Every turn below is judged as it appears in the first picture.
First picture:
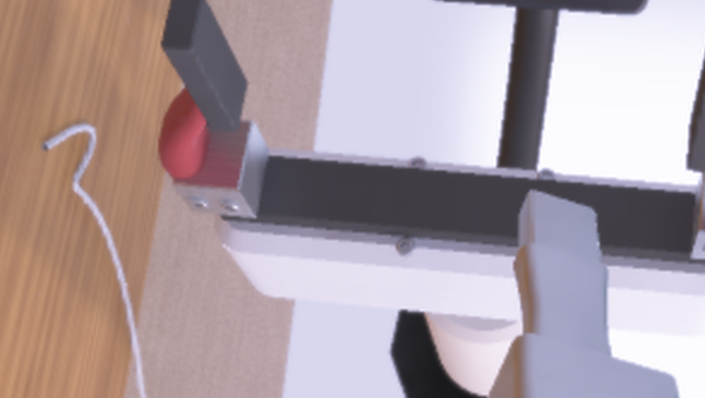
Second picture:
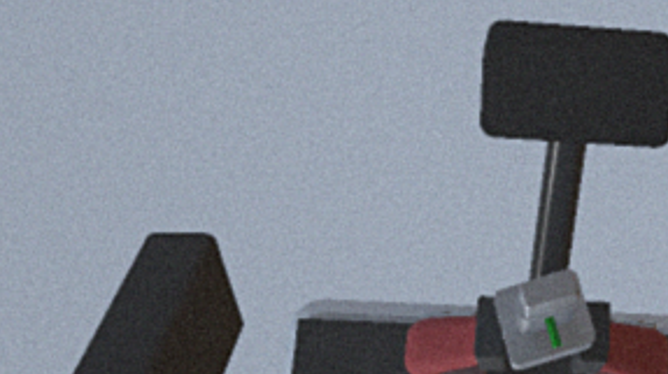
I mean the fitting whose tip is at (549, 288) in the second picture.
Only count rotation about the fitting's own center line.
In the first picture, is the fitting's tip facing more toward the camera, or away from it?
Away

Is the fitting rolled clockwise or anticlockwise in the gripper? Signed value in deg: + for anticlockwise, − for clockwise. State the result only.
-19
